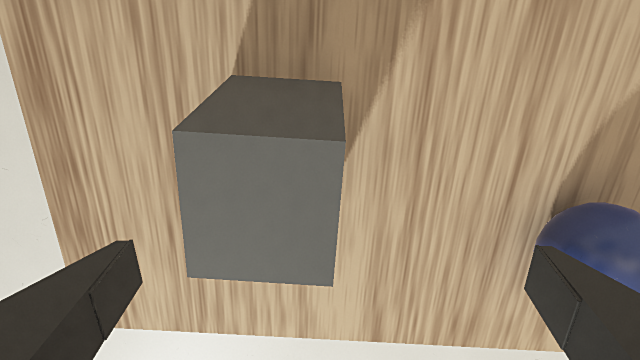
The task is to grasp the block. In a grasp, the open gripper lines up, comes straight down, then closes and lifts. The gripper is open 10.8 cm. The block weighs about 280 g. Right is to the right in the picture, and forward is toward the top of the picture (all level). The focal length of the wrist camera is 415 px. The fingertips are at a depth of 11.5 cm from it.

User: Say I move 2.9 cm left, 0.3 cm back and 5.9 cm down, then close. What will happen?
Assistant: It's held firmly, and lifts cleanly.
